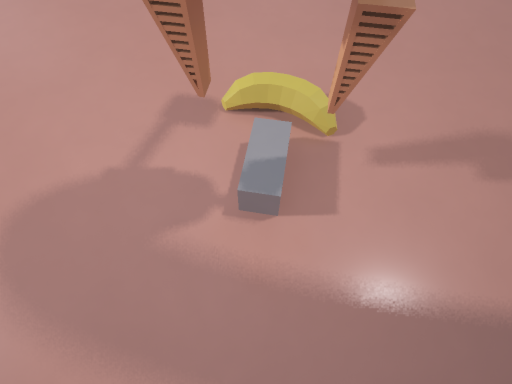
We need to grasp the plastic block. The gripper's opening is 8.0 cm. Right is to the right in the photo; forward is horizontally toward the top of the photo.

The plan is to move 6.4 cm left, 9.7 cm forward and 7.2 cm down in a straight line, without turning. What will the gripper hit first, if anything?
The banana
